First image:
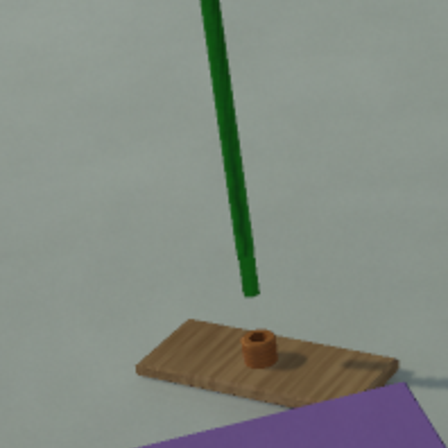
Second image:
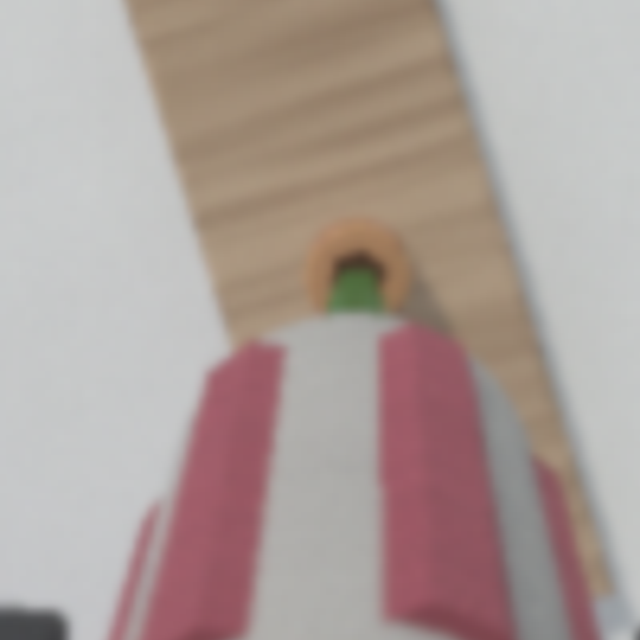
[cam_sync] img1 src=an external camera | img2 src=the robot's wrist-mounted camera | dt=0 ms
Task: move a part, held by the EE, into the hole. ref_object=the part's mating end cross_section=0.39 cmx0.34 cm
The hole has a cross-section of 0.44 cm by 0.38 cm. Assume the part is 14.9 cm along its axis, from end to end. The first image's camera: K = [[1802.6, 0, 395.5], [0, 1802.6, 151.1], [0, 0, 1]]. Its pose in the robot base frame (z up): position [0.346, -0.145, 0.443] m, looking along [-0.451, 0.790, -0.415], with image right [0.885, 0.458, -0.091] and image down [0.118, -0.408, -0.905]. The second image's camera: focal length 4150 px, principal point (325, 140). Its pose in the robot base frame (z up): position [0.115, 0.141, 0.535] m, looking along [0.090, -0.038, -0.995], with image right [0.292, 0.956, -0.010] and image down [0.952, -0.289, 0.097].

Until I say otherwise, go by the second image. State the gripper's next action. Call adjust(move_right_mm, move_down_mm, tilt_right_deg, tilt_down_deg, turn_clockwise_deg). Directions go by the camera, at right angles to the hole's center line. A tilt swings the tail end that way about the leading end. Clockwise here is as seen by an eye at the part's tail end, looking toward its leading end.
adjust(0.0, 0.1, 0, 0, -18)
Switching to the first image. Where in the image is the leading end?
(251, 294)
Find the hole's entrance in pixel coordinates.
(258, 337)
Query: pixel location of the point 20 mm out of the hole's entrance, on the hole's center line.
(246, 254)
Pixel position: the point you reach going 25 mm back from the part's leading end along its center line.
(236, 188)
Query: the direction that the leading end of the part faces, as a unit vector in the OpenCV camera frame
[0.09, 0.91, 0.42]
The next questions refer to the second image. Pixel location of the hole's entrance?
(358, 278)
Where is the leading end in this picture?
(357, 297)
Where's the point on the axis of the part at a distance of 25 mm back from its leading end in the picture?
(356, 352)
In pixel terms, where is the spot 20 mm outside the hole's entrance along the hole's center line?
(357, 318)
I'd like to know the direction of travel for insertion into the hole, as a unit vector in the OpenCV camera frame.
[0.01, -0.10, 1.00]
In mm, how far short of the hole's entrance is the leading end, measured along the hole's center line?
10.5 mm
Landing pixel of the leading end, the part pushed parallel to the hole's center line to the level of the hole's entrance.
(357, 276)
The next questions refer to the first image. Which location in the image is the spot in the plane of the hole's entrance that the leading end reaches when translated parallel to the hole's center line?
(257, 337)
